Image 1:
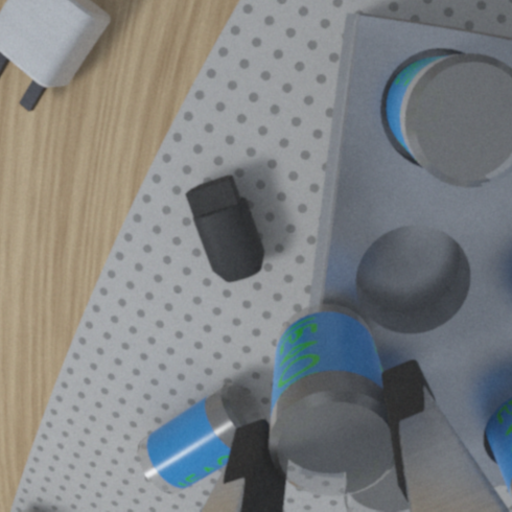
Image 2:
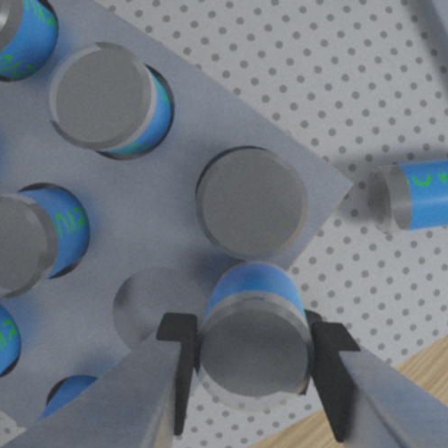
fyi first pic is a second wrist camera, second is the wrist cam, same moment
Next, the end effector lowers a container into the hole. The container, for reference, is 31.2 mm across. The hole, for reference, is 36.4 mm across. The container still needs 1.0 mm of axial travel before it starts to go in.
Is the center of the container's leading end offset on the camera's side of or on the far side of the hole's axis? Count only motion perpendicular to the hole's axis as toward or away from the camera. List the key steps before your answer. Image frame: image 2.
Image 2: leading end at (255, 301), hole at (160, 315)
Image 1: leading end at (324, 346), hole at (413, 281)
Let g be the gap along the axis, d the offset away from image 2's camera, and s the offset to the right in image 2
s ≈ 33.8 mm
In image 2 it looks -18.4 mm out along the axis: 0.32 g + 0.91 d - 0.27 s = -18.4
In image 1 it looks 10.0 mm out along the axis: 0.37 g - 0.93 d = 10.0
Solving: g = 0.7 mm, d = -10.5 mm
Answer: camera's side

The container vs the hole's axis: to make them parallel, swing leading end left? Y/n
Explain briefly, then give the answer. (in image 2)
Leading end at (255, 301)
50 mm back along its center line: (254, 349)
If it were straight, that would be at (266, 350)
The difference has a component of 11.8 px left
At about 3.73 px/mm, that's 11.8 / 3.73 = 3.2 mm
Its rear end leans asin(3.2 / 50) = 4° that way, so its leading end points right
Answer: yes
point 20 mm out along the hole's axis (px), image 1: (423, 306)
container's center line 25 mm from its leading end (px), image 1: (328, 383)
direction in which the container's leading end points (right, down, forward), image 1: [-0.08, -0.21, 0.97]
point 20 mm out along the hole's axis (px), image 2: (152, 332)
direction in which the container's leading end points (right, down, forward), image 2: [0.08, -0.18, 0.98]
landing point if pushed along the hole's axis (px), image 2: (255, 300)
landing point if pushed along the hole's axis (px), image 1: (324, 345)
